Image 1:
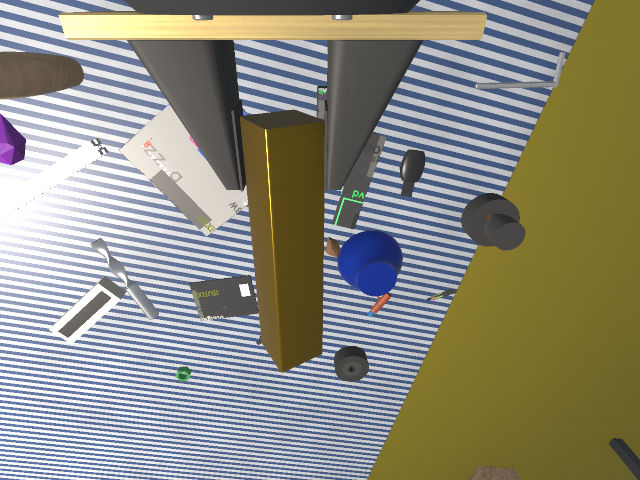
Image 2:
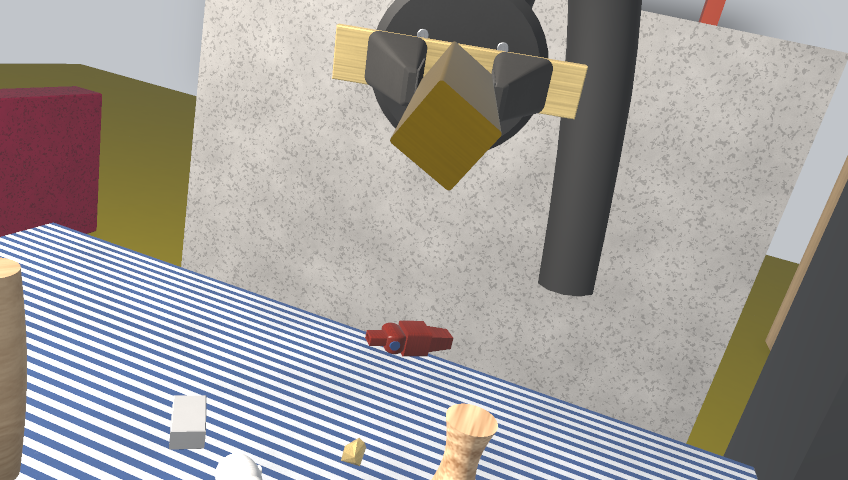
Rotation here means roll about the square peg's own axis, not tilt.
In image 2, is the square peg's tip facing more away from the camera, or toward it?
Toward
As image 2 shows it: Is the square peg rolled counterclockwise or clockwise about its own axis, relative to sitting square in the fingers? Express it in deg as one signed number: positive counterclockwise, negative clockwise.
-31.6
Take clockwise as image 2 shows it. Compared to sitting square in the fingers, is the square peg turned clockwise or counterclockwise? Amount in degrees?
Clockwise, 31.6°
